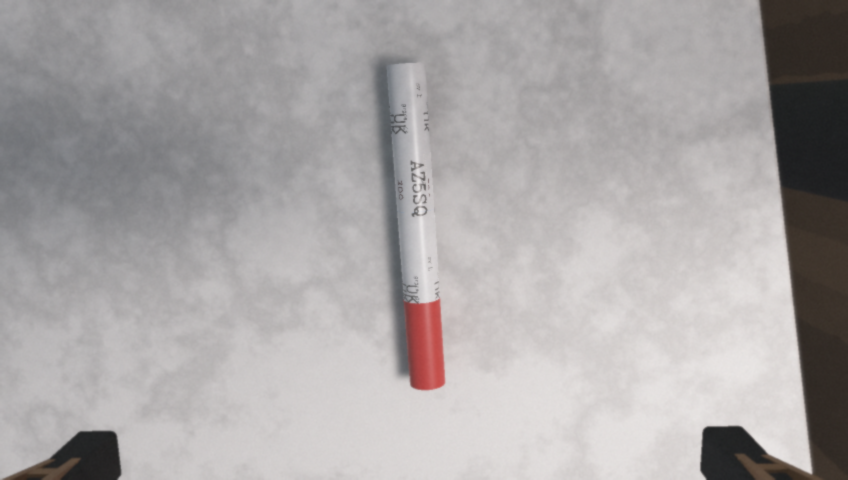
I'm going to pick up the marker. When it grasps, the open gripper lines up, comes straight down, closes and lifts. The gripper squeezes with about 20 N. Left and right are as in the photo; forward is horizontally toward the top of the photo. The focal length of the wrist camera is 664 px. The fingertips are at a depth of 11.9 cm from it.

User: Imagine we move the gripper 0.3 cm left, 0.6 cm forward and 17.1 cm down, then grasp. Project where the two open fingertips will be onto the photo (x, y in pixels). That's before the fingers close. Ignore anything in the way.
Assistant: [298, 238] and [540, 234]

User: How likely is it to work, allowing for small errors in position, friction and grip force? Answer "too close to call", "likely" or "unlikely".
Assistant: too close to call

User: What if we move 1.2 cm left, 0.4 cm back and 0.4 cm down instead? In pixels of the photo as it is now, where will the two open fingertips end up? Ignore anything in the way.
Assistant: [68, 458] and [621, 454]

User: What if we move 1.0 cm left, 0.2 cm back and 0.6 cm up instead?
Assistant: [49, 479] and [654, 475]

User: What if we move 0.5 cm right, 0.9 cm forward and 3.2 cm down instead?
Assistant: [207, 345] and [670, 339]
